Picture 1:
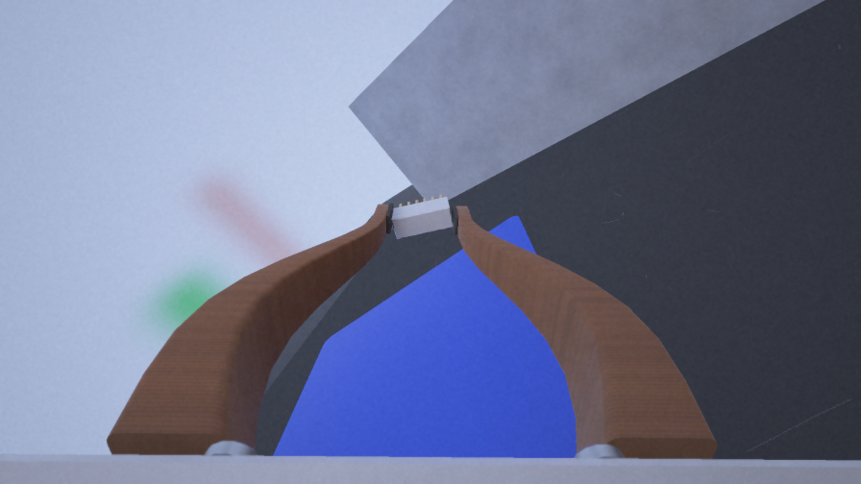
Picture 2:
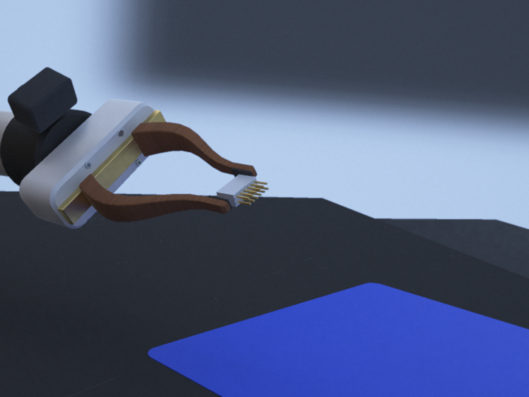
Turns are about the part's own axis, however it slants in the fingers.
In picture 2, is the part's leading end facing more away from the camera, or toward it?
toward

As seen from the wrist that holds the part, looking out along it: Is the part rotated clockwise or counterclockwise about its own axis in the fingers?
counterclockwise

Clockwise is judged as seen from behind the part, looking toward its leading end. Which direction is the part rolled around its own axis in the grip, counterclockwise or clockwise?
counterclockwise

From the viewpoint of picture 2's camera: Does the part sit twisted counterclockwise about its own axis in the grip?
no

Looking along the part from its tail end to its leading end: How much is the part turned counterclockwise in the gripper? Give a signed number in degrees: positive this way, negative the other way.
14
